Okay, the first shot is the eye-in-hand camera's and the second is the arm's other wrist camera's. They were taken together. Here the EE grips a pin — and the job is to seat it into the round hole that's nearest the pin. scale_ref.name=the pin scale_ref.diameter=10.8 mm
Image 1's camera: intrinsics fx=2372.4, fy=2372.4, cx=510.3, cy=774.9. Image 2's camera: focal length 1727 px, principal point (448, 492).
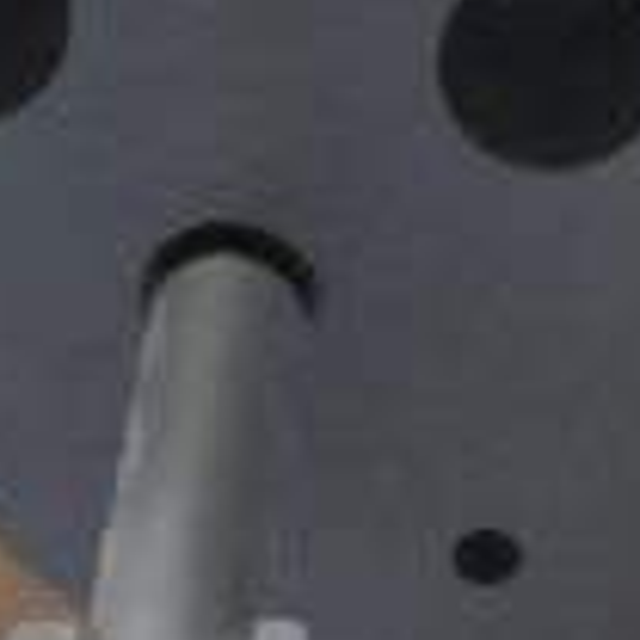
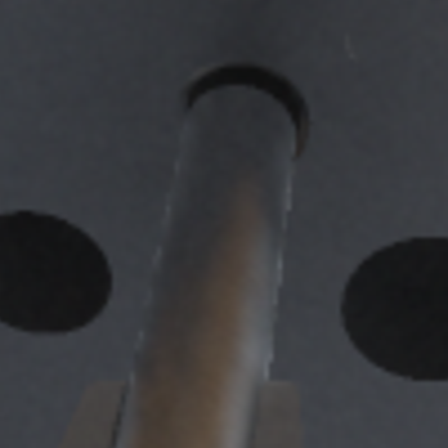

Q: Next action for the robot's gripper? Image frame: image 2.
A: It's lined up and straight, so guide it straight in.
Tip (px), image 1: (228, 322)
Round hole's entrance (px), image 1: (231, 303)
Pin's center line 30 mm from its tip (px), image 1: (186, 582)
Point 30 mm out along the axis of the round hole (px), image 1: (190, 556)
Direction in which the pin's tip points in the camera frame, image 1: [0.00, -0.68, 0.74]
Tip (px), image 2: (240, 135)
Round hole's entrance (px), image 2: (242, 121)
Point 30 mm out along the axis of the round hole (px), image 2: (212, 304)
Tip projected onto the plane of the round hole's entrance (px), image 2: (242, 121)
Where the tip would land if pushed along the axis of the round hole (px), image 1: (231, 303)
